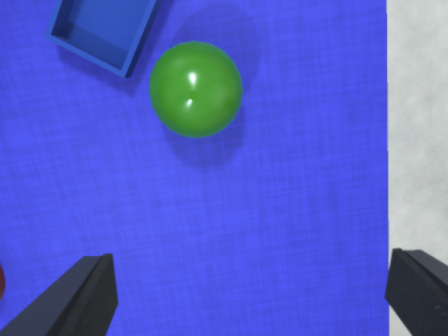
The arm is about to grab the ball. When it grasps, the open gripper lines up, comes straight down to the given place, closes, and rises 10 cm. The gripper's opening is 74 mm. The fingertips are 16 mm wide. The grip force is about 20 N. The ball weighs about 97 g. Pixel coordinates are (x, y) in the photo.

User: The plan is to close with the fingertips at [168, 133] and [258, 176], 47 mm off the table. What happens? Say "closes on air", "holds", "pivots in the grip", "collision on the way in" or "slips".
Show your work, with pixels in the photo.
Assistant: Way in: a finger hits the ball at [170, 125].
Answer: collision on the way in
